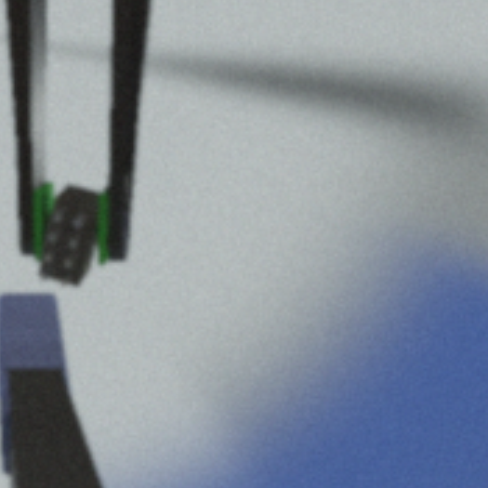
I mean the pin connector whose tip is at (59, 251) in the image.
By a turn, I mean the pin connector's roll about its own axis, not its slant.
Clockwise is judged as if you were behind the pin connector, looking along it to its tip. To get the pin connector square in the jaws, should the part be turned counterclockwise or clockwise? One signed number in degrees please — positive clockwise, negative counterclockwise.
13

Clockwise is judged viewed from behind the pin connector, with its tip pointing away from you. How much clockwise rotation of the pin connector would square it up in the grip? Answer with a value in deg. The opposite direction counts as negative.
13

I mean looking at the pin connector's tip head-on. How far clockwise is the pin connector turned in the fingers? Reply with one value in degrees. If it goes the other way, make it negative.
13
